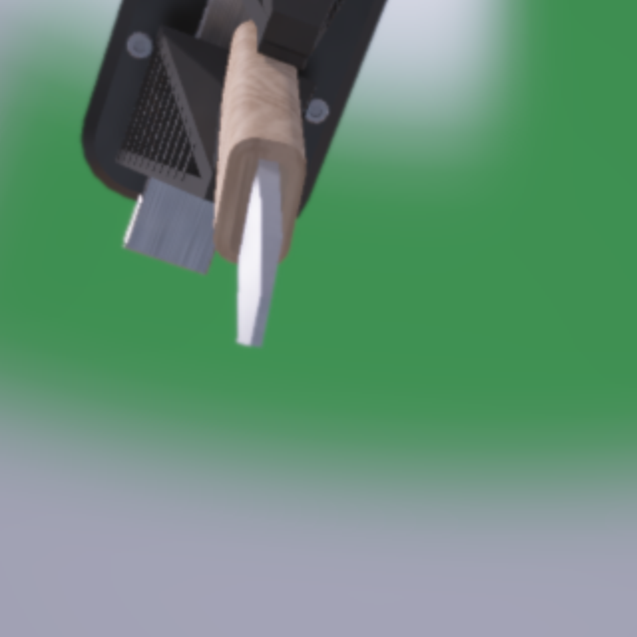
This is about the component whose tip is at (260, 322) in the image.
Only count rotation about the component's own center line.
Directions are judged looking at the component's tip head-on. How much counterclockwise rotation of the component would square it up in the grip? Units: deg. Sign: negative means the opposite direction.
-9
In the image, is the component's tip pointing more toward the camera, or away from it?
toward
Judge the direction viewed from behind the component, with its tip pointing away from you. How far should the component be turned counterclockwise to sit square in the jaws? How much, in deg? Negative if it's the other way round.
9
